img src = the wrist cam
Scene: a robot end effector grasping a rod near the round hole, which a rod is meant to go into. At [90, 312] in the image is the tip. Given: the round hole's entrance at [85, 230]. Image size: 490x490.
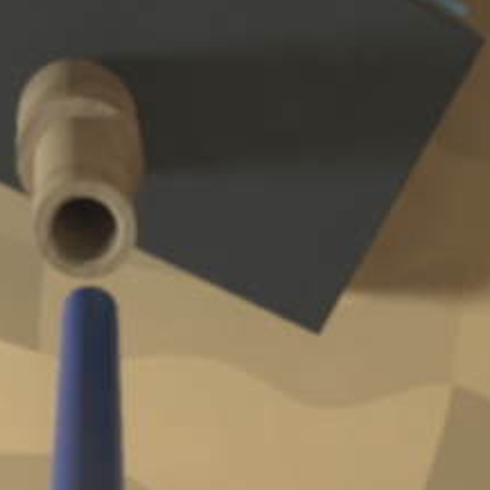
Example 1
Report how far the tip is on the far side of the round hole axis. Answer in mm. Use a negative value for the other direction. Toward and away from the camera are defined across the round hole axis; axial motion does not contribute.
4.6

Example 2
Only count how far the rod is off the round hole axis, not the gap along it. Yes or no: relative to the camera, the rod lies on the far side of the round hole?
Yes

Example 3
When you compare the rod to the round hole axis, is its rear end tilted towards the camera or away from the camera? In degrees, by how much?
3° towards

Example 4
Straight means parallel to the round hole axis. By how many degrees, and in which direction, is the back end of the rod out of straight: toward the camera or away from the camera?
3°, toward the camera

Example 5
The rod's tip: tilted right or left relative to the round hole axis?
right

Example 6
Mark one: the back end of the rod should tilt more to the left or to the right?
right
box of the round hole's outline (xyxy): [51, 197, 118, 263]
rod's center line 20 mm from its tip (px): [89, 389]
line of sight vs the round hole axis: 18°
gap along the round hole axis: 10.1 mm
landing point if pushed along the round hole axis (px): [87, 275]
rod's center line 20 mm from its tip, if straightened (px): [96, 401]
